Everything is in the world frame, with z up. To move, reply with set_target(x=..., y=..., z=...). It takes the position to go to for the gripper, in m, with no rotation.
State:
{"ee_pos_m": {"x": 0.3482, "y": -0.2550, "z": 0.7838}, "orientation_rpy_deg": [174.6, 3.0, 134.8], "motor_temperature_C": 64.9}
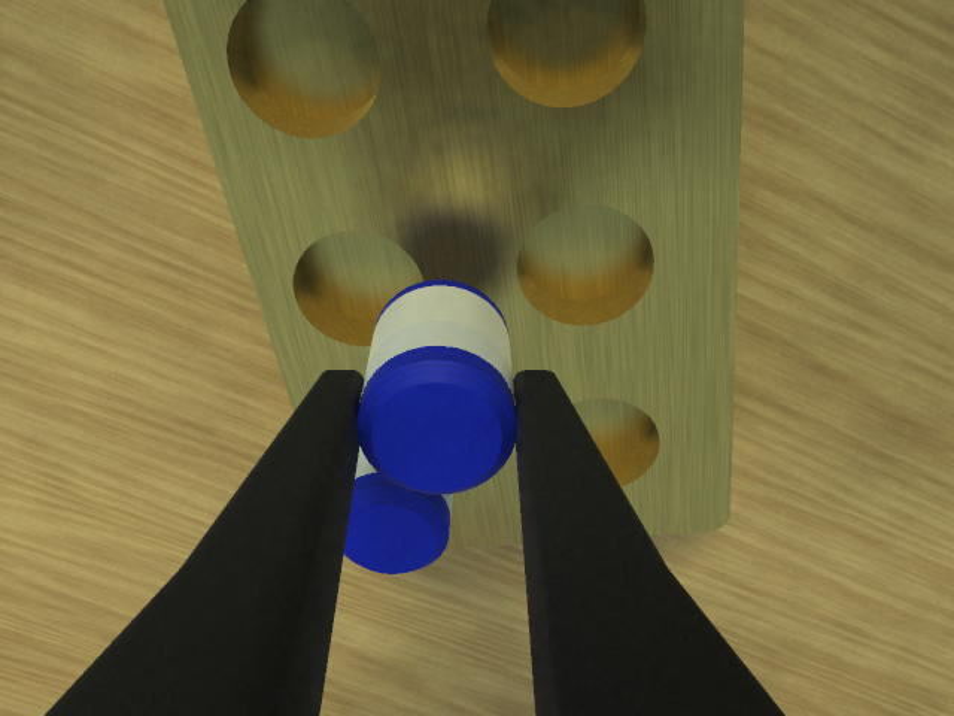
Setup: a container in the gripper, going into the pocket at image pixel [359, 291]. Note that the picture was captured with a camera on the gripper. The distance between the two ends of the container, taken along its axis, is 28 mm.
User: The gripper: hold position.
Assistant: set_target(x=0.3482, y=-0.2550, z=0.7838)
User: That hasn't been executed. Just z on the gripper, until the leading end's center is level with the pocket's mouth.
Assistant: set_target(x=0.3482, y=-0.2550, z=0.7727)
